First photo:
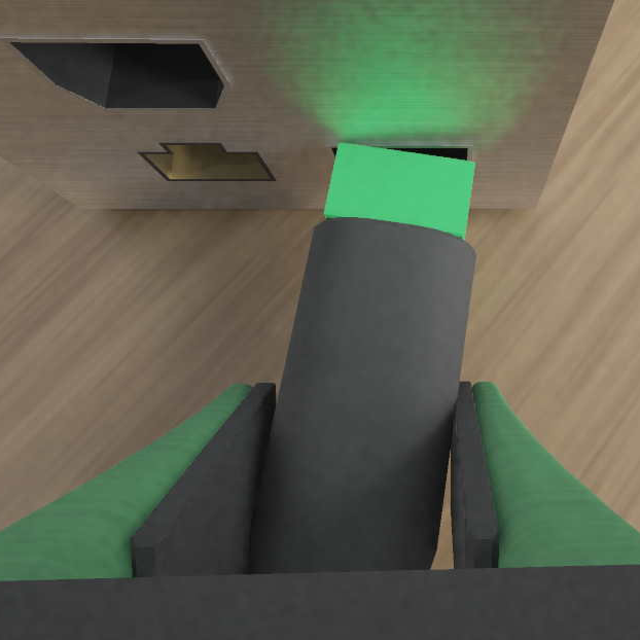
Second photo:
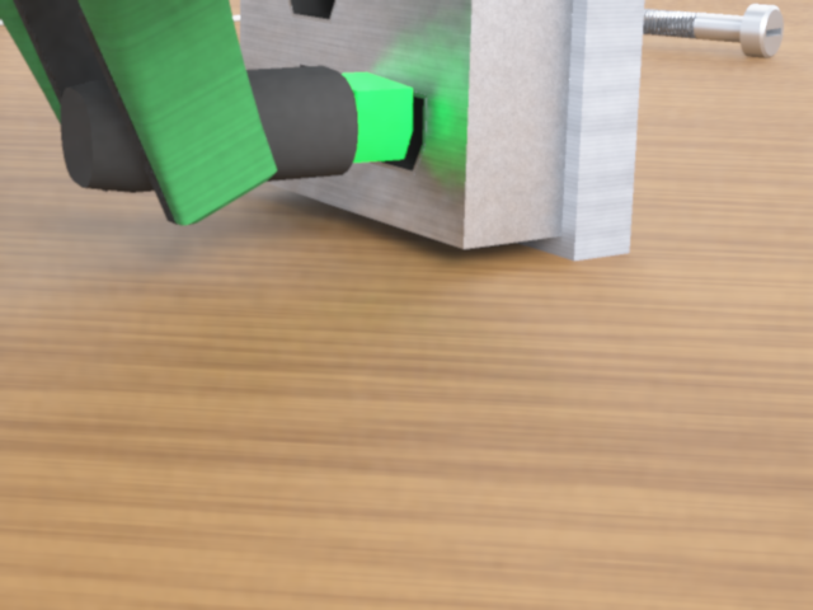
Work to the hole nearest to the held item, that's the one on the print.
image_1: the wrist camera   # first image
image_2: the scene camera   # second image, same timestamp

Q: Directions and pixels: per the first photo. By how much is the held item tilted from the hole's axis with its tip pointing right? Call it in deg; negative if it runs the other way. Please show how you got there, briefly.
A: Tip at (409, 169)
30 mm back along its center line: (361, 444)
If it were straight, that would be at (404, 447)
The difference has a component of 43.2 px left
At about 10.14 px/mm, that's 43.2 / 10.14 = 4.3 mm
Its tail end leans asin(4.3 / 30) = 8° that way, so its tip points right
So: 8
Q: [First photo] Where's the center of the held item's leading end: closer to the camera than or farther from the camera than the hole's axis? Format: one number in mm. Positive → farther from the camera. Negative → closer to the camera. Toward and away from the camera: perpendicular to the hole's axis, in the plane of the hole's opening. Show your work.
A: The first photo: tip at (409, 169), hole at (402, 167)
The second photo: tip at (389, 115), hole at (392, 128)
Let g be the gap along the axis, d the offset away from the first photo's camera, and s the offset to the right in the first photo
s ≈ 0.7 mm
In the first photo it looks 0.2 mm out along the axis: 0.91 g + 0.41 d = 0.2
In the second photo it looks -1.8 mm across the axis (down is positive): 0.97 d + 0.25 s = -1.8
Solving: g = 1.1 mm, d = -2.0 mm
So: -2.0
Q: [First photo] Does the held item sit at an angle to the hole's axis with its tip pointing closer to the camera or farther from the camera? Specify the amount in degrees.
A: closer, 2 degrees
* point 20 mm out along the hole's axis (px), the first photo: (399, 338)
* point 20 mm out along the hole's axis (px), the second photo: (268, 138)
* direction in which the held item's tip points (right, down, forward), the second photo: [0.90, -0.11, 0.42]
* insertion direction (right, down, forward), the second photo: [0.83, -0.12, 0.54]
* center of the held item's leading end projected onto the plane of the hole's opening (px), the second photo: (396, 115)
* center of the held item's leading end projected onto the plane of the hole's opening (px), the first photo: (409, 160)
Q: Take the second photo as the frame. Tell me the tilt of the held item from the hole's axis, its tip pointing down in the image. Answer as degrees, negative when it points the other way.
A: 0
